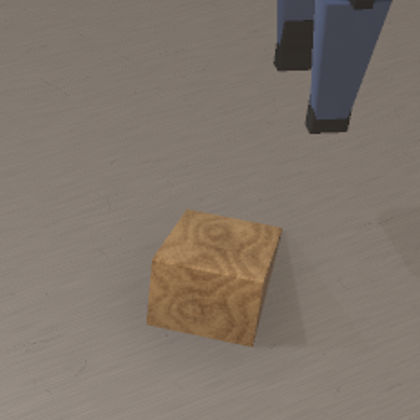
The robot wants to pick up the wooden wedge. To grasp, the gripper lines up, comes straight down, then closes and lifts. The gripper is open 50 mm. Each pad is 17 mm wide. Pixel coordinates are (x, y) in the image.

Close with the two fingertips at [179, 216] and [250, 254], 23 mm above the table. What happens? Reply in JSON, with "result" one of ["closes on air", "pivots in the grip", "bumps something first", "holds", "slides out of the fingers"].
{"result": "bumps something first"}
